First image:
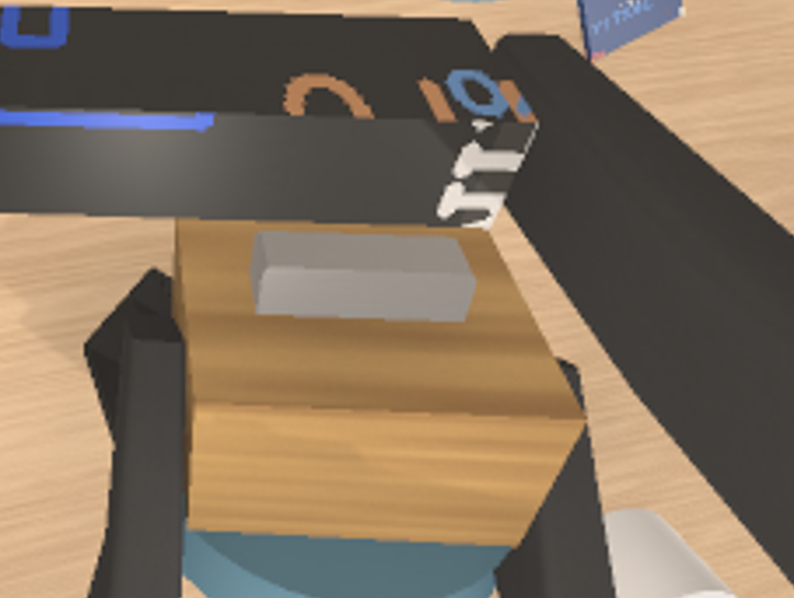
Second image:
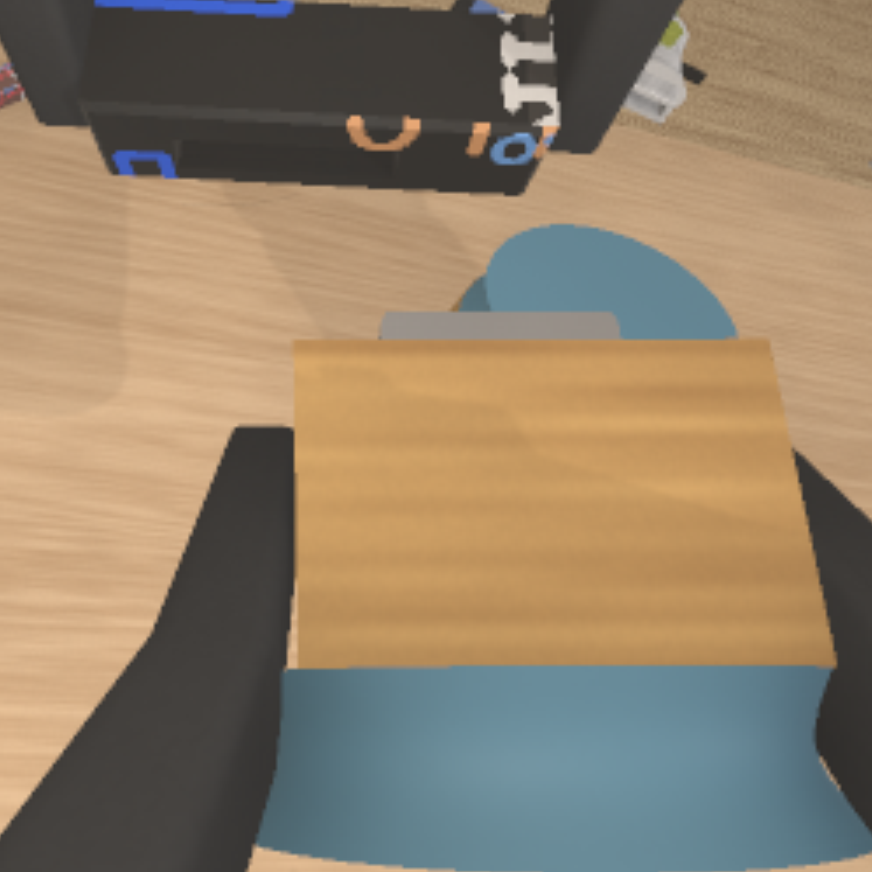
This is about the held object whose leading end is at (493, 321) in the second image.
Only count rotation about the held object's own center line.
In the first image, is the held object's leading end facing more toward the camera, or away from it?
toward
